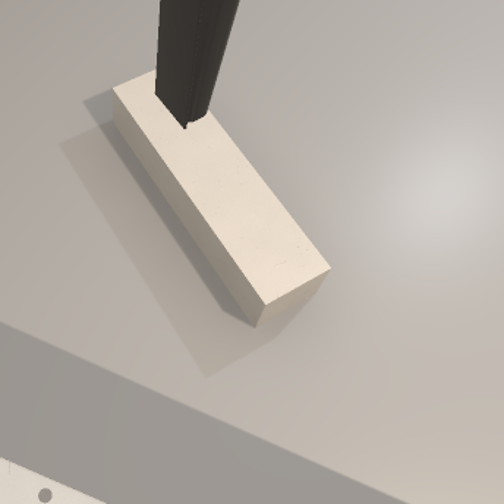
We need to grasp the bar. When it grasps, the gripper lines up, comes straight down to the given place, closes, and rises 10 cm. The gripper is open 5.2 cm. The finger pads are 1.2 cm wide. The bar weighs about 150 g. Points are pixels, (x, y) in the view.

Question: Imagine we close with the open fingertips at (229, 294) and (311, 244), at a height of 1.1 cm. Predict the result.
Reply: It's held firmly, and lifts cleanly.
